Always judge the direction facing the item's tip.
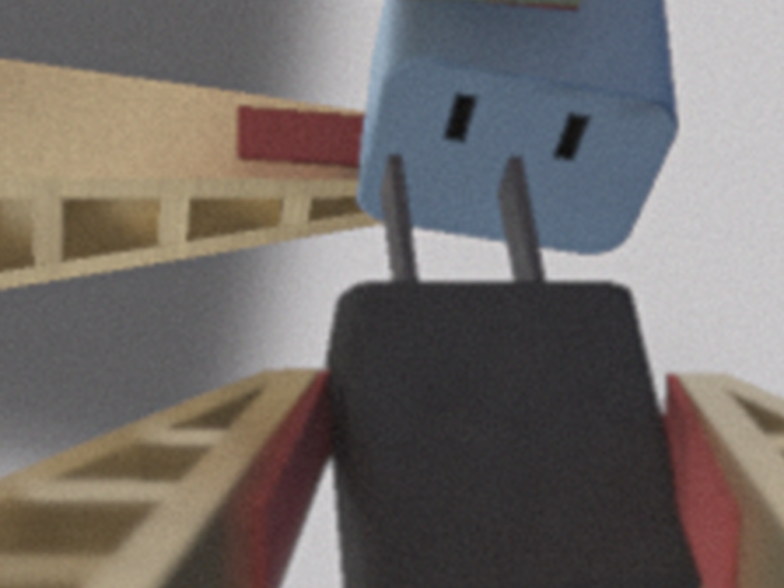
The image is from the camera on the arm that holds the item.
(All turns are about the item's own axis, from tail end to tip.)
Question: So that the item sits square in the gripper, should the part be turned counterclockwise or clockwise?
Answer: clockwise
